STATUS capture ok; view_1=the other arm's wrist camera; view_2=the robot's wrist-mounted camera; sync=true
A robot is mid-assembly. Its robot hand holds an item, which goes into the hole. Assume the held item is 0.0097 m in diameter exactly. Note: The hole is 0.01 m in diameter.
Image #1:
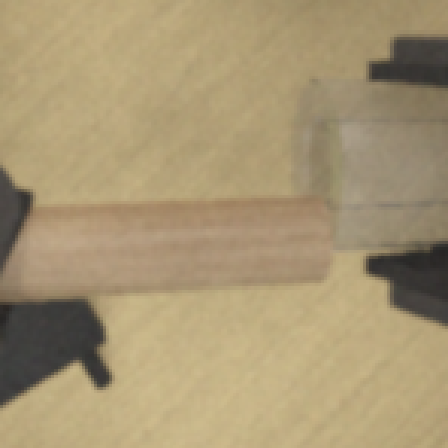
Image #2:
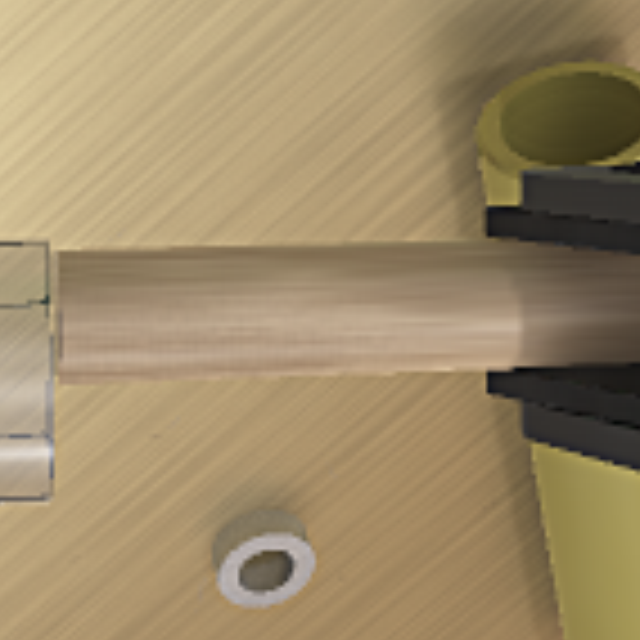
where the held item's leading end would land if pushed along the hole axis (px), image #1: (321, 238)
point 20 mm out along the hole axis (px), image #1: (142, 171)
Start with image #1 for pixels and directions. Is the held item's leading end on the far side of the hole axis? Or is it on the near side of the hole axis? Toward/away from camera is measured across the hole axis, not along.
near side
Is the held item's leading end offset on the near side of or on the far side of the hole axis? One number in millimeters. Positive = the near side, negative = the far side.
1
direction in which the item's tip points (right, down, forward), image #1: [0.94, 0.01, 0.33]
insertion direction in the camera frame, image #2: [-0.98, 0.00, -0.21]
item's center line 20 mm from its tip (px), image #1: (142, 247)
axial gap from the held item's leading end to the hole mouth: 0 mm
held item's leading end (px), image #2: (57, 317)
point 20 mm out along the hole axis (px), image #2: (314, 359)
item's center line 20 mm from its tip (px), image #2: (333, 308)
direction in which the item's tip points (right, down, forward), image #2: [-0.98, 0.00, -0.21]
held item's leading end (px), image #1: (318, 238)
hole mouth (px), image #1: (315, 165)
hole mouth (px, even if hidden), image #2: (50, 369)
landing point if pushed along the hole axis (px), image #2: (52, 317)
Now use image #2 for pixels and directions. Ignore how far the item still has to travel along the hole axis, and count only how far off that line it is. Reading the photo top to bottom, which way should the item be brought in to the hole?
Toward the bottom
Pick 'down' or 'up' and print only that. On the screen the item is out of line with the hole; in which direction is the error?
up
